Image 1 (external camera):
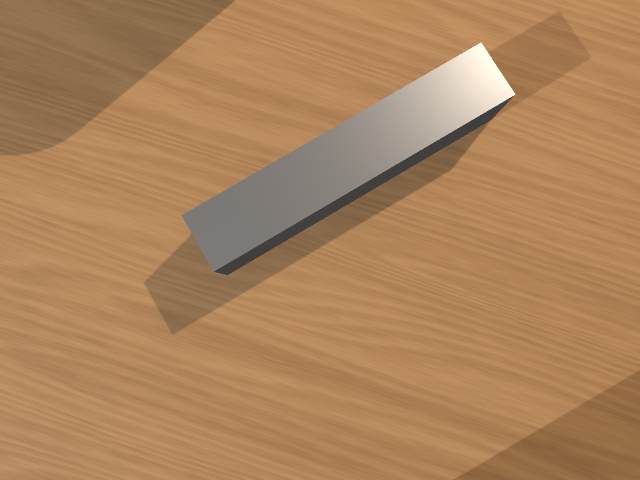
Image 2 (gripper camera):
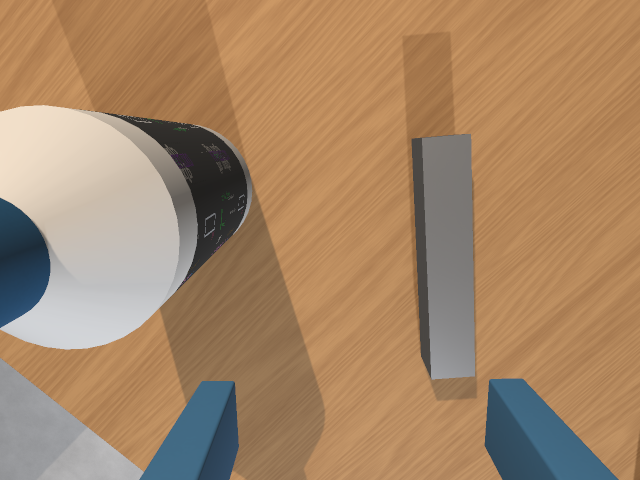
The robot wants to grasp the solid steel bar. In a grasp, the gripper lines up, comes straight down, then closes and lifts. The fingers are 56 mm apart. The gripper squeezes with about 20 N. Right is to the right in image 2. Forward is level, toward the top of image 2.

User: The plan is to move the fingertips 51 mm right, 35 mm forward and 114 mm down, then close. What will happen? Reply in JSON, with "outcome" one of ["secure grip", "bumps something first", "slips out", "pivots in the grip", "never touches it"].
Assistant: {"outcome": "never touches it"}

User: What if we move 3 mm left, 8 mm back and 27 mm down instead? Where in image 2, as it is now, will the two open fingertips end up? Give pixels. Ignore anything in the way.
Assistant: (245, 384) and (440, 383)

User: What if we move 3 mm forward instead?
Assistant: (236, 403) and (487, 401)

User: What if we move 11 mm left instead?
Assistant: (189, 415) and (438, 413)

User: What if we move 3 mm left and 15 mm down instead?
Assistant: (236, 380) and (453, 378)

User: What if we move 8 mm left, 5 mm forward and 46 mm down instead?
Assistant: (238, 318) and (412, 316)

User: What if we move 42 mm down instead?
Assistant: (262, 337) and (440, 335)

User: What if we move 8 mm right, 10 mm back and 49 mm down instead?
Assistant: (288, 356) and (456, 354)
